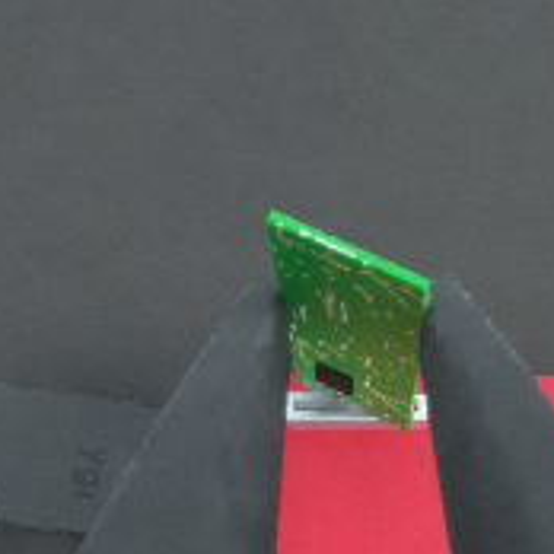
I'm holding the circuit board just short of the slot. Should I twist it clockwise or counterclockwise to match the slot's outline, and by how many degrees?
Counterclockwise, 25 degrees.
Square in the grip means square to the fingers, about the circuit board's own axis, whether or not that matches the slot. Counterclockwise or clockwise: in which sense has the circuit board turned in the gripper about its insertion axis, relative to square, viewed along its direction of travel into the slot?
Clockwise
